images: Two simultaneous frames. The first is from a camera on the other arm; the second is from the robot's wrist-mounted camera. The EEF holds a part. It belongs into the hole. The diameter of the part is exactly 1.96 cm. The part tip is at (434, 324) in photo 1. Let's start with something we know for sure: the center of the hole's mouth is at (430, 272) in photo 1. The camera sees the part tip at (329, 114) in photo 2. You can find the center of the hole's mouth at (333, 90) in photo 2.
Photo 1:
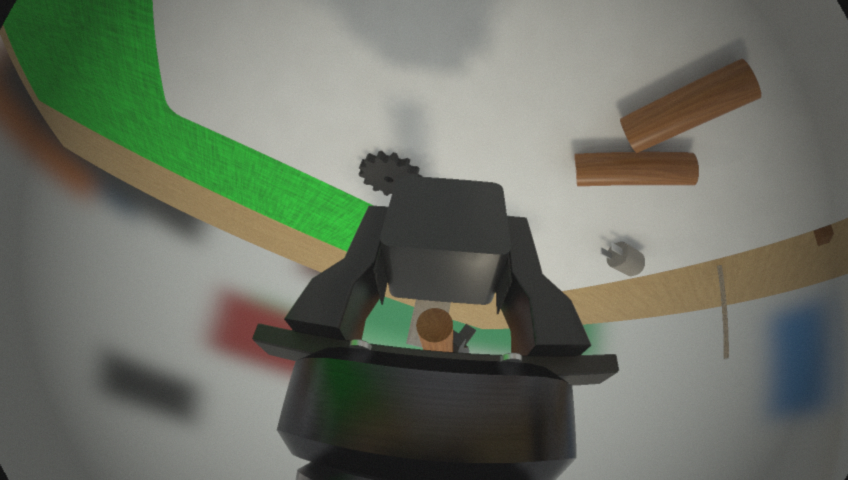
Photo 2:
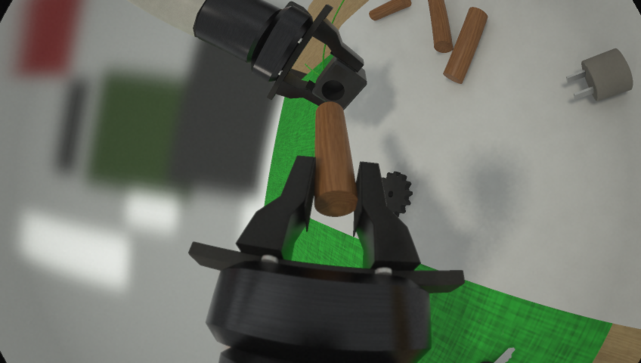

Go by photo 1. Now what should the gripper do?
Swing the part's back end 3.9° to the left and 6.1° nearer to the camera, pivoting on its tip. Move the part 0.3 cm to the left and 0.1 cm further from the camera. Then slide it straight in.
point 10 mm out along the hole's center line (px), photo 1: (430, 286)
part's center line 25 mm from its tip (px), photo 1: (436, 338)
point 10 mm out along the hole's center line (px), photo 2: (332, 95)
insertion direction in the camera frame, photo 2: [0.11, -0.74, 0.66]
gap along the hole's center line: 4.7 cm
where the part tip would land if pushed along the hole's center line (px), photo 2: (334, 87)
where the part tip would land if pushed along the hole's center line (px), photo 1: (437, 274)
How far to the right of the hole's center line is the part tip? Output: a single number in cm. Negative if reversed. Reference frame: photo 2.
0.1
